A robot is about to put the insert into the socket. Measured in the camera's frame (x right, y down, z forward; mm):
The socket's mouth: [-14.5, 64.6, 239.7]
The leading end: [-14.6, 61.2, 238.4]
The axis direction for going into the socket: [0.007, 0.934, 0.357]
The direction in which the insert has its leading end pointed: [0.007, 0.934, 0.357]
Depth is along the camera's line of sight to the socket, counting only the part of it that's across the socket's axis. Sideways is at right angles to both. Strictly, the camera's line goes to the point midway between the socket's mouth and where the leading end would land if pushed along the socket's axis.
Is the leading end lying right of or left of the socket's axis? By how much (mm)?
0 mm
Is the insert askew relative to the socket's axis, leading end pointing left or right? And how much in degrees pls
0°
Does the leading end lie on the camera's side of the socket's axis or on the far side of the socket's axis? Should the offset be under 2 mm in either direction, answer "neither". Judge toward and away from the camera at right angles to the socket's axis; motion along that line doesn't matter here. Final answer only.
neither
